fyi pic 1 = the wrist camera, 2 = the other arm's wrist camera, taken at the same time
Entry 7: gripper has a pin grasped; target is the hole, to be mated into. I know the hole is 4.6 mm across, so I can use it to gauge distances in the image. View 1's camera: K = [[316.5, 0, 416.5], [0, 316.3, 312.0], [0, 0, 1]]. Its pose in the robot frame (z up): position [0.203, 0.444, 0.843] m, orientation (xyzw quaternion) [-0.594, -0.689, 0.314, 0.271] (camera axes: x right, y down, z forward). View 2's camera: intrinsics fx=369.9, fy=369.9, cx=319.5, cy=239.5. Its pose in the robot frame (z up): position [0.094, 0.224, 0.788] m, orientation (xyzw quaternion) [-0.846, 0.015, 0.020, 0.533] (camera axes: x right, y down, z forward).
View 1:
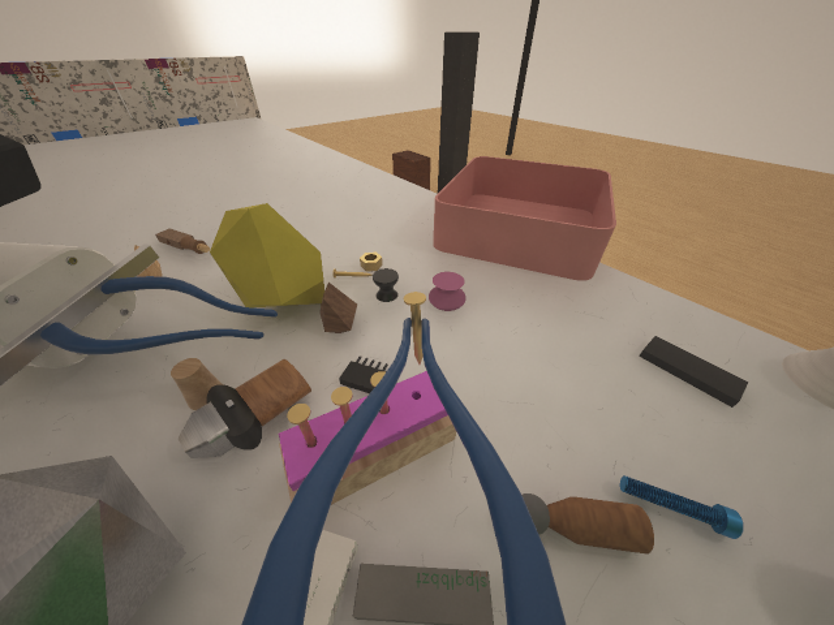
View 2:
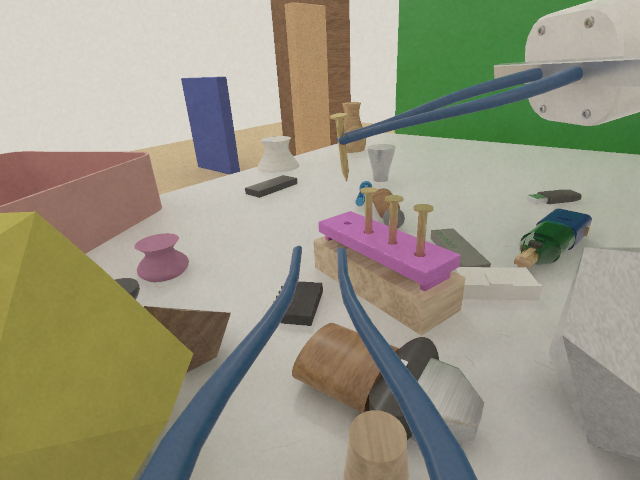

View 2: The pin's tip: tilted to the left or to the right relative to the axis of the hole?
Right
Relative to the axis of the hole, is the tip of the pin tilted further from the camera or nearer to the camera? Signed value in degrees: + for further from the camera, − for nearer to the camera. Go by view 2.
5
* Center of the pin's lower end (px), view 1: (419, 364)
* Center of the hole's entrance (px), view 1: (416, 395)
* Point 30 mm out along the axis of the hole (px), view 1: (416, 357)
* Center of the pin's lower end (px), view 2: (346, 181)
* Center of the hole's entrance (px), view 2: (347, 222)
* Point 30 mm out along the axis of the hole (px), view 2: (346, 173)
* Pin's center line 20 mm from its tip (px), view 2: (342, 147)
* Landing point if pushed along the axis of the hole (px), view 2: (347, 221)
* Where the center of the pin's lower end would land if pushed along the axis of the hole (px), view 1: (419, 395)
